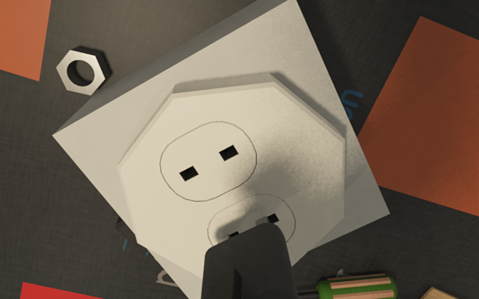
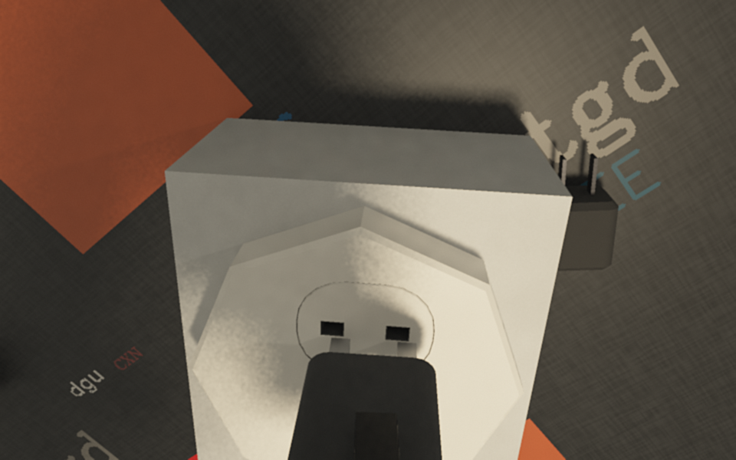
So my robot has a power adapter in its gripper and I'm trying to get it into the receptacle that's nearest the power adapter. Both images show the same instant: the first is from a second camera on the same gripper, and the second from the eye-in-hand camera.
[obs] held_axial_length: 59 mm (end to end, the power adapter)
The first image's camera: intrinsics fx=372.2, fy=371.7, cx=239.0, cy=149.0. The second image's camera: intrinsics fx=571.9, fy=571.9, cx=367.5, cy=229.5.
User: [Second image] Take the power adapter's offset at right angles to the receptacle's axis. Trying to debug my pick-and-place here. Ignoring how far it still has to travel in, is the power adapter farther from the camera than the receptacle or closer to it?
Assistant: Farther
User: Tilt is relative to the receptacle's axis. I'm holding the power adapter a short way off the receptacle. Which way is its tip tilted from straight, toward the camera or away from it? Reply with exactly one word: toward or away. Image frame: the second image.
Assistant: toward
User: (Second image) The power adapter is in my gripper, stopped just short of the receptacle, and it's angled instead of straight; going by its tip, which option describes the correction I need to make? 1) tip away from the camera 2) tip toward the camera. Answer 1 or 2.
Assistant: 1
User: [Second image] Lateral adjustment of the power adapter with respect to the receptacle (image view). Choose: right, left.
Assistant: Left
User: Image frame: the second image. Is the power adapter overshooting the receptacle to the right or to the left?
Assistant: right
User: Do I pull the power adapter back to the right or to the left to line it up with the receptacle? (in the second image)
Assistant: left
